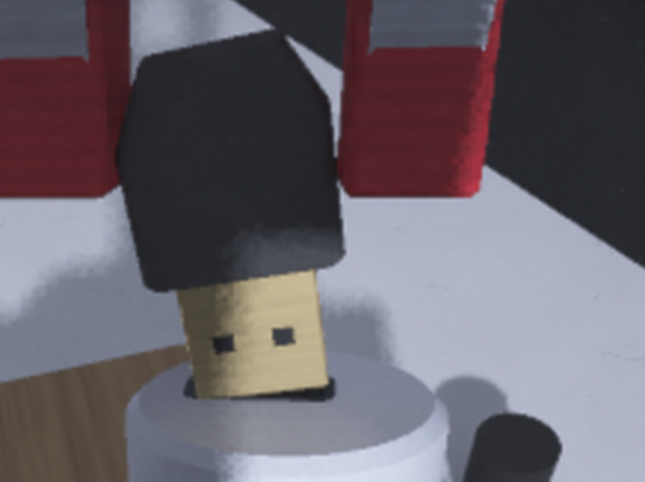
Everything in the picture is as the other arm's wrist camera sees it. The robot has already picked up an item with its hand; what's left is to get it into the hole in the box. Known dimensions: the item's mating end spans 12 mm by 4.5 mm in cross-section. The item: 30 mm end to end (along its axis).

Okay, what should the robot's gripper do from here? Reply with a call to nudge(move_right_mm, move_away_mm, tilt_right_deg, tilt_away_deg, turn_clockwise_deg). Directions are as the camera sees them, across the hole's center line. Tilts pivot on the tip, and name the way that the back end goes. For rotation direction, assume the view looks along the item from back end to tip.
nudge(-0.3, 5.5, 8, 11, 3)
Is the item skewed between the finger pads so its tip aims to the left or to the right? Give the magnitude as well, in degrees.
Right, 9 degrees
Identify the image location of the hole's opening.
(259,386)
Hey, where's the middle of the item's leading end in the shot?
(262,381)
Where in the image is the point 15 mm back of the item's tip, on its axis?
(238,232)
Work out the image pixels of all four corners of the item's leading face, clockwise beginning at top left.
(201,377), (326,361), (328,386), (198,402)
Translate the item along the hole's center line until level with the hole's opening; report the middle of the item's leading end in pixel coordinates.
(262,407)
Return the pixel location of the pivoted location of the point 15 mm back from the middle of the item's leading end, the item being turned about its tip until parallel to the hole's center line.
(264,220)
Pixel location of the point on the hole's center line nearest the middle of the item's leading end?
(259,362)
